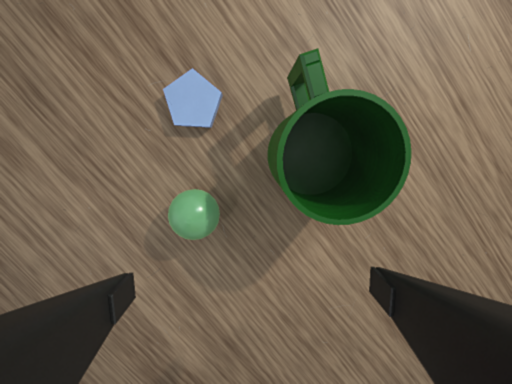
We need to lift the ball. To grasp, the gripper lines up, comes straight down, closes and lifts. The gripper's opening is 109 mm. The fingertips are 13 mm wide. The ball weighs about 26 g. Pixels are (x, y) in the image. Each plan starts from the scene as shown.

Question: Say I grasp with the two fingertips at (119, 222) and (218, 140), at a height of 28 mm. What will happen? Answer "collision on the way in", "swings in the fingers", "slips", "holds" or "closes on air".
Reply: closes on air

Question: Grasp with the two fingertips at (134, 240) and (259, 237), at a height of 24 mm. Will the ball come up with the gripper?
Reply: No.
